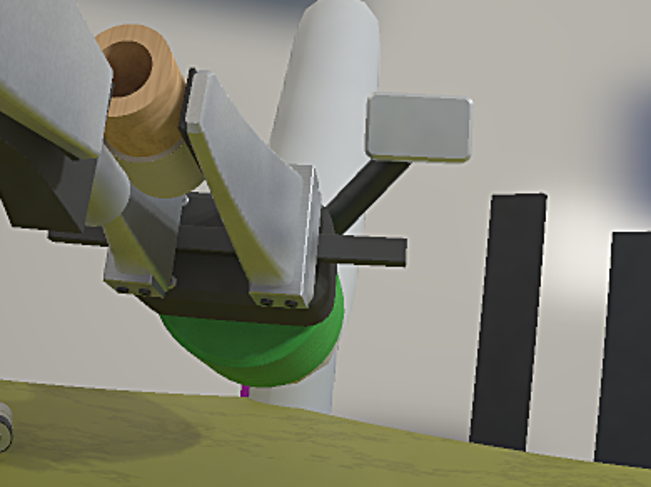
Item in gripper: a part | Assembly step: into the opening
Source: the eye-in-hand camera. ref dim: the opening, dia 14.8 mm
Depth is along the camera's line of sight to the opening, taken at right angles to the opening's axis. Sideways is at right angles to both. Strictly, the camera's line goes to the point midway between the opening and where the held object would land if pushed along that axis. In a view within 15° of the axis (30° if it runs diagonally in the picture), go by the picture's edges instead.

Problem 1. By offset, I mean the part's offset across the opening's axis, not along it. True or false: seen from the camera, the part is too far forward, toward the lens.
True
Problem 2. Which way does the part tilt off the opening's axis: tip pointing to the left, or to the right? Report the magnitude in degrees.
0°
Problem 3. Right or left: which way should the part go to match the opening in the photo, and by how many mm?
Right, 19.6 mm
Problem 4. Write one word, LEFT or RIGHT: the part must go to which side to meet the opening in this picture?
RIGHT
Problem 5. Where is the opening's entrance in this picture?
(121, 68)
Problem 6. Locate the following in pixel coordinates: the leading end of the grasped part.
(98, 194)
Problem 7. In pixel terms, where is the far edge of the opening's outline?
(106, 47)
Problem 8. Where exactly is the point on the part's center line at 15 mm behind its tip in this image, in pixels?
(73, 165)
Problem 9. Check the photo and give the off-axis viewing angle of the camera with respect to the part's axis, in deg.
30
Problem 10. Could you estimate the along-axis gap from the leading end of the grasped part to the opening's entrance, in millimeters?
1.9
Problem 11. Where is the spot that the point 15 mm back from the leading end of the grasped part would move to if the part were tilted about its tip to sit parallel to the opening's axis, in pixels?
(73, 165)
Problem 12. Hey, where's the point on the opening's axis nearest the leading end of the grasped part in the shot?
(118, 64)
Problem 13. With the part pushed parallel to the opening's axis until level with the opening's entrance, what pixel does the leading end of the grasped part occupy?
(101, 197)
